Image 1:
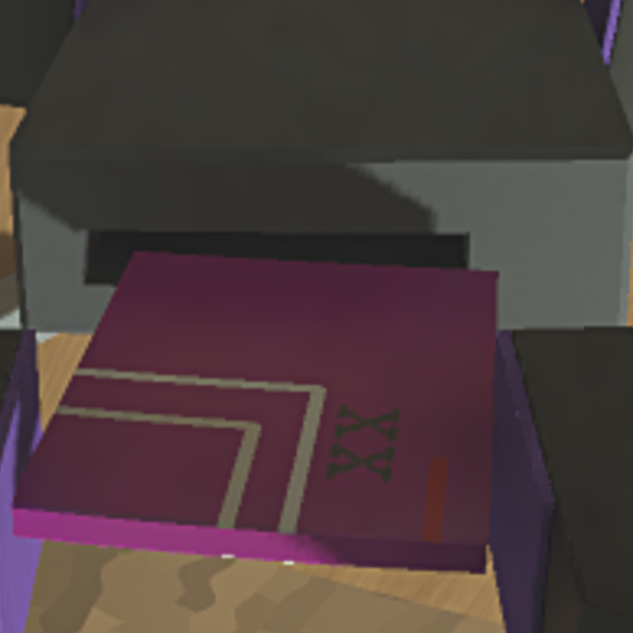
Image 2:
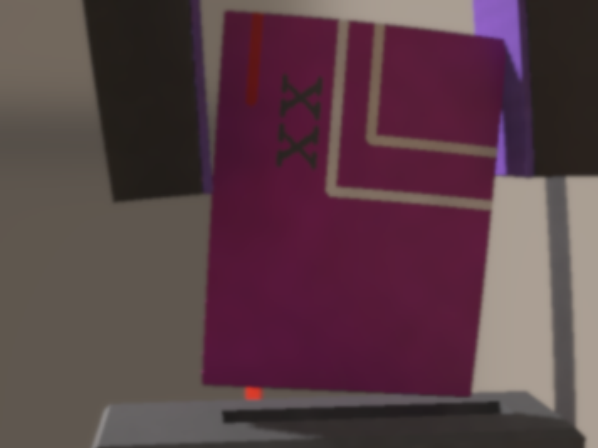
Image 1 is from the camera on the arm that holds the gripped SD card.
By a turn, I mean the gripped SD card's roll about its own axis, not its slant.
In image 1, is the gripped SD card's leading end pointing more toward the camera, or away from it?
Away

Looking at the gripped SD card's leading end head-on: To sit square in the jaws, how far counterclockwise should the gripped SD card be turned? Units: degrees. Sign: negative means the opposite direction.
0
